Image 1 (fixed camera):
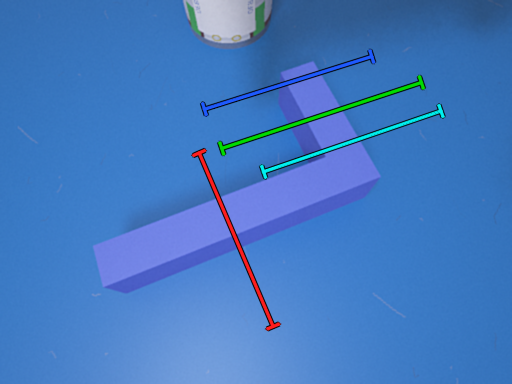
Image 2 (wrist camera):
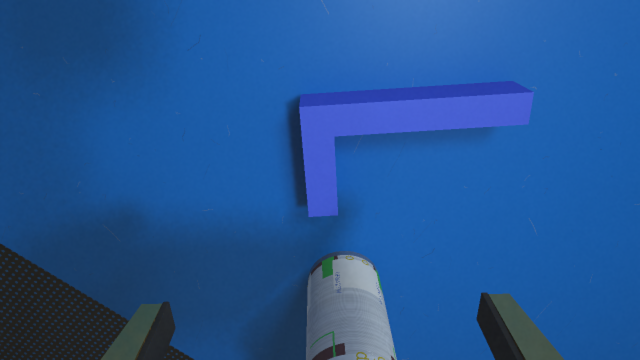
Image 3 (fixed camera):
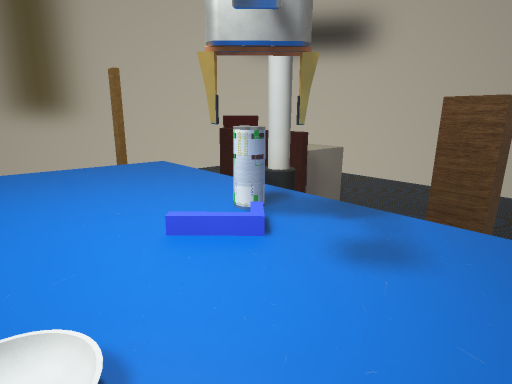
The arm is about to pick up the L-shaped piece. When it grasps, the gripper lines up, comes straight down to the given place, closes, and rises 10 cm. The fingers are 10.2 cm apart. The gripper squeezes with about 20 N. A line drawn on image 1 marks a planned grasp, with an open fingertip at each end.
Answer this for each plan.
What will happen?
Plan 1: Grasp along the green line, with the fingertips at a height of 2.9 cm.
The fingers miss it, and close on air.
